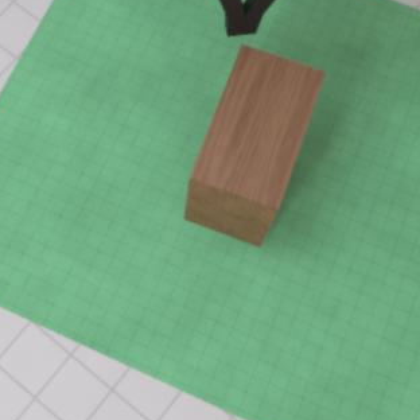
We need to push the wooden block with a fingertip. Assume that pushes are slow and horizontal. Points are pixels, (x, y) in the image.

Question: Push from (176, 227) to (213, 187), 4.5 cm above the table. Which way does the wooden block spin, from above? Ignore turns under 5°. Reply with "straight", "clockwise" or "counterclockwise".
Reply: straight
